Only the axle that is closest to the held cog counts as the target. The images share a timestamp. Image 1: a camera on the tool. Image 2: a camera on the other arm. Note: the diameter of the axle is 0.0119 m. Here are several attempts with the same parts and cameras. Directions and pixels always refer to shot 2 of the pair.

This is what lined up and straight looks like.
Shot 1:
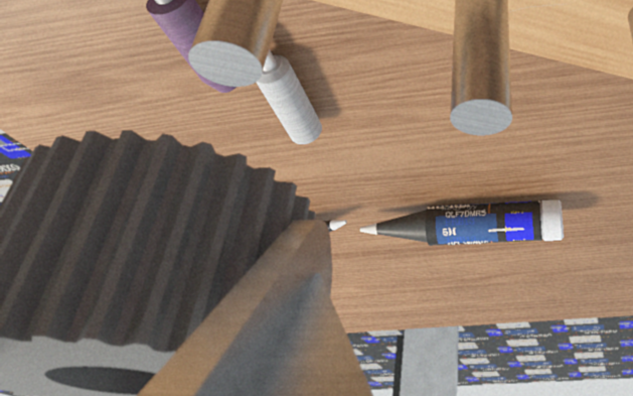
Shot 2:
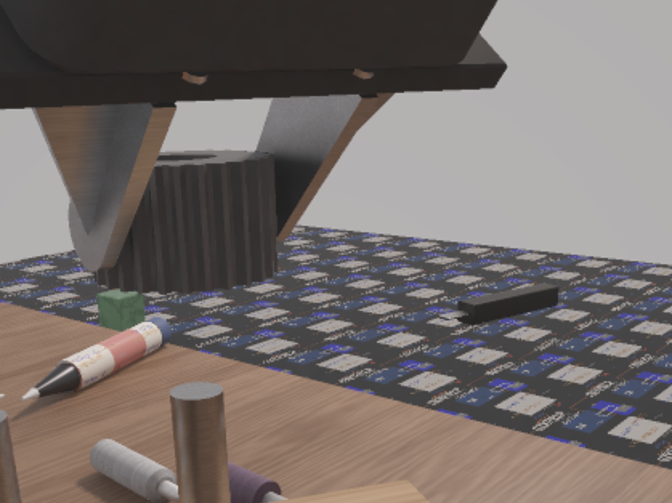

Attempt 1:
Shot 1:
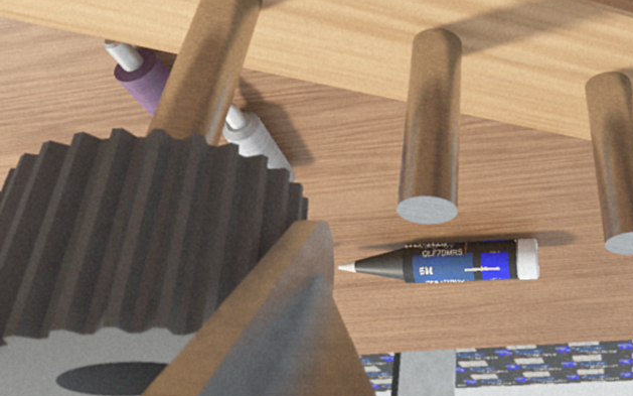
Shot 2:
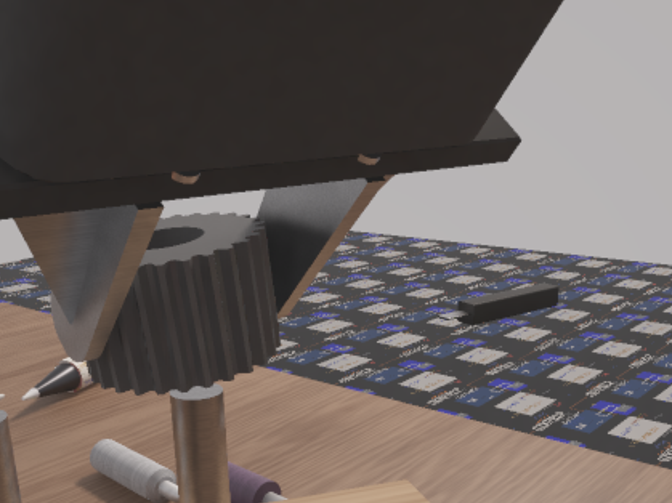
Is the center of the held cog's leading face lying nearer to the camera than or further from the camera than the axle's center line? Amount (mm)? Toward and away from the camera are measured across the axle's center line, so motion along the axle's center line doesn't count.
15.9 mm nearer

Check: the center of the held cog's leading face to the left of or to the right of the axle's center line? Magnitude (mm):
1.6 mm left
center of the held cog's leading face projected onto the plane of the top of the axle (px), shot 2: (190, 416)
